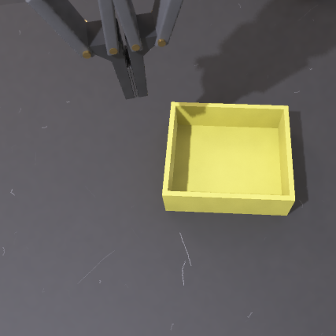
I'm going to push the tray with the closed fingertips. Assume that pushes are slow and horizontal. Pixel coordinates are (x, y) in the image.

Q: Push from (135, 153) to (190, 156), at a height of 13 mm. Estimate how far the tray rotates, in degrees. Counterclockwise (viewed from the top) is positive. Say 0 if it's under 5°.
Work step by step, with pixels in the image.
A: In the image, it goes mostly right.
The center of mass is at (227, 160).
The push's line passes through the center of mass.
Pushing right, through the center of mass, slides it with almost no turn.
Answer: 0
